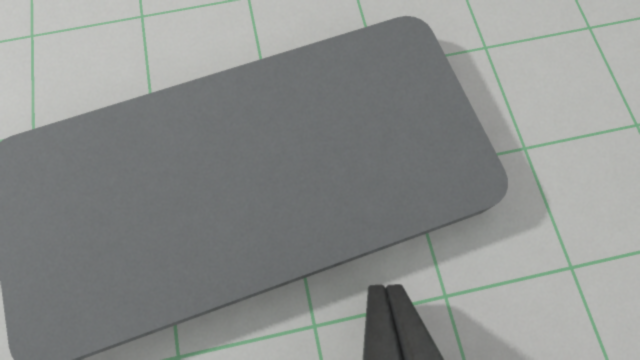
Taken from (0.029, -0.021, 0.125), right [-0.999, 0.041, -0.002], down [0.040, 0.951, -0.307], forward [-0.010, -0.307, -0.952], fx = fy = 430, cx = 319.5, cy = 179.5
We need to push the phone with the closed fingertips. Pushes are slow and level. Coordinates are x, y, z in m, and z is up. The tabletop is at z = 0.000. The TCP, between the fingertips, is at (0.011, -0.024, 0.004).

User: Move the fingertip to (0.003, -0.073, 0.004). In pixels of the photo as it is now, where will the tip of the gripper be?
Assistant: (397, 134)

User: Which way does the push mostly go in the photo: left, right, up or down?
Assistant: up

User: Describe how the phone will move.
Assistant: It slides, and turns counterclockwise by about 25° (seen from above).

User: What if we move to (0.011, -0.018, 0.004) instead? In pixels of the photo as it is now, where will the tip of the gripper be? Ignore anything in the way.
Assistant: (386, 327)
